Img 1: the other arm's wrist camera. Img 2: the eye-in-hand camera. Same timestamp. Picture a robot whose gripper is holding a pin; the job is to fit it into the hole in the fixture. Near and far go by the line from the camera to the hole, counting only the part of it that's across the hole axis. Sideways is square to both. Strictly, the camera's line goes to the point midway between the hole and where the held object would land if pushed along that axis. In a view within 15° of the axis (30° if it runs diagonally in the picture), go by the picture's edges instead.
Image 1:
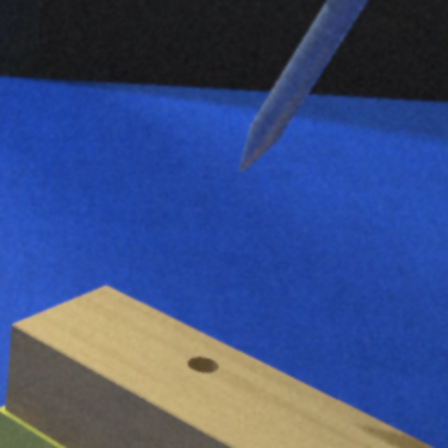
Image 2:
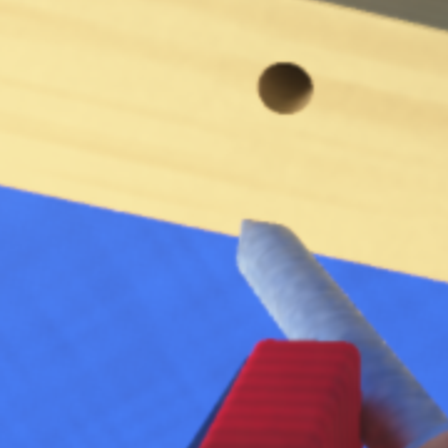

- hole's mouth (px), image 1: (203, 364)
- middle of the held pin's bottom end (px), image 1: (240, 170)
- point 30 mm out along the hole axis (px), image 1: (225, 228)
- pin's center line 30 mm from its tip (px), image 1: (328, 30)
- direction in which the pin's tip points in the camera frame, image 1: [-0.33, 0.70, 0.64]
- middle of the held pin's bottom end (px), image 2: (245, 223)
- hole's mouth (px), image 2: (285, 88)
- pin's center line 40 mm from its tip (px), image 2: (383, 403)
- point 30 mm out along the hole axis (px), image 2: (250, 178)
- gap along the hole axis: 0.0419 m
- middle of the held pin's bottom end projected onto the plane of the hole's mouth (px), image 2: (295, 88)
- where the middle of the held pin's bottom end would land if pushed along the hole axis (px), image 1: (207, 366)

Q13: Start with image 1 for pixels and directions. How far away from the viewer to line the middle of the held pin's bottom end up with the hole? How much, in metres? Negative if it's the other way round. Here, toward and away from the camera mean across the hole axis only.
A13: +0.0004

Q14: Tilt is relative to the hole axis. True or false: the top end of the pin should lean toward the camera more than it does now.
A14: False

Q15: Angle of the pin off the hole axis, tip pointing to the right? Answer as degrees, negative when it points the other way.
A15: -20

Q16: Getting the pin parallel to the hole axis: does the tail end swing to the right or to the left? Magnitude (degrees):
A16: left, 20 degrees
